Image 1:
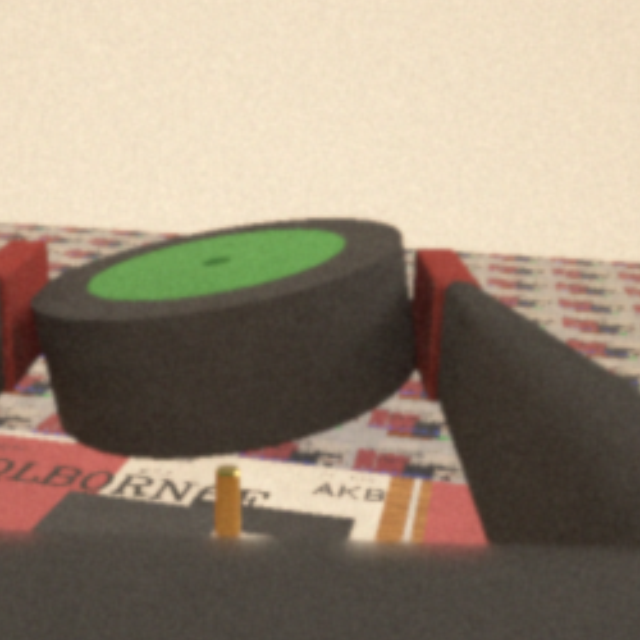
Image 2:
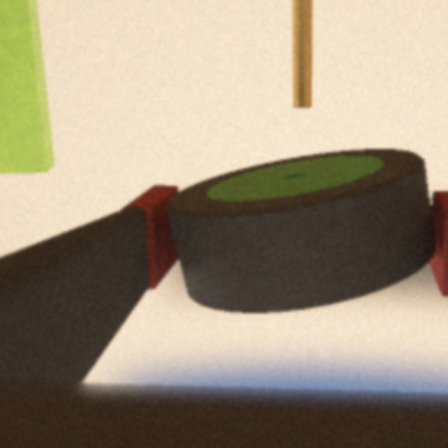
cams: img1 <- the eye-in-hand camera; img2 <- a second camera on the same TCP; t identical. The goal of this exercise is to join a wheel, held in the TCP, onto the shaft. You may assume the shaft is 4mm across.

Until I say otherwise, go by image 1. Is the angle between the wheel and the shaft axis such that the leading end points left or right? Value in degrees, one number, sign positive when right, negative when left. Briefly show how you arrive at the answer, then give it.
Leading end at (238, 383)
10 mm back along its center line: (227, 320)
If it were straight, that would be at (239, 319)
The difference has a component of 12.2 px left
At about 6.83 px/mm, that's 12.2 / 6.83 = 1.8 mm
Its tail end leans asin(1.8 / 10) = 10° that way, so its leading end points right
Answer: +10
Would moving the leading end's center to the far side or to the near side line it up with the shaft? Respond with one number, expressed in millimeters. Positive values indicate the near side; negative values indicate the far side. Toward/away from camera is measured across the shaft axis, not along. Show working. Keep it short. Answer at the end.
Image 1: leading end at (238, 383), shaft at (227, 468)
Image 2: leading end at (294, 175), shaft at (302, 108)
Let g be the gap along the axis, d the offset away from image 1's camera, and s the offset to the right in image 1
s ≈ 1.5 mm
In image 1 it looks 12.6 mm out along the axis: 0.9 g + 0.43 d = 12.6
In image 2 it looks 13.7 mm out along the axis: 1.0 g - 0.09 d - 0.01 s = 13.7
Solving: g = 13.8 mm, d = 0.5 mm
Answer: +0.5
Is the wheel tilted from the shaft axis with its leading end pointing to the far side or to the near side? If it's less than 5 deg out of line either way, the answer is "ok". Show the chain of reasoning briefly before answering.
If it were straight, the wheel would be seen about 70° from end-on
It's seen about 71° from end-on
Its tail end leans 71 - 70 = 1° to the far side, so its leading end points to the near side
Answer: ok
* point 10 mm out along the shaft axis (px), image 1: (228, 408)
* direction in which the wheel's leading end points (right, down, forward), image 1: [0.17, 0.94, 0.28]
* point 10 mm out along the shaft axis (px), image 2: (302, 158)
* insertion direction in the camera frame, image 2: [0.01, -0.95, -0.30]
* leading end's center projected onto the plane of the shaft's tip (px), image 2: (294, 107)
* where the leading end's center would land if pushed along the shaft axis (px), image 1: (237, 468)
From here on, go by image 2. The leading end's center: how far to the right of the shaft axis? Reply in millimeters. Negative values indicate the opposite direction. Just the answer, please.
-1.5
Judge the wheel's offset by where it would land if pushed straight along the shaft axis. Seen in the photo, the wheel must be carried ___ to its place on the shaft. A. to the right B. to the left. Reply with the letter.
A
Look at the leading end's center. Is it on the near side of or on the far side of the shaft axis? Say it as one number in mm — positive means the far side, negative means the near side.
+0.5
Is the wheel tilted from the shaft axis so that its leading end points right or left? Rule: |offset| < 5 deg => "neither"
left
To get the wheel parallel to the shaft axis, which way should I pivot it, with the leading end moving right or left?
right
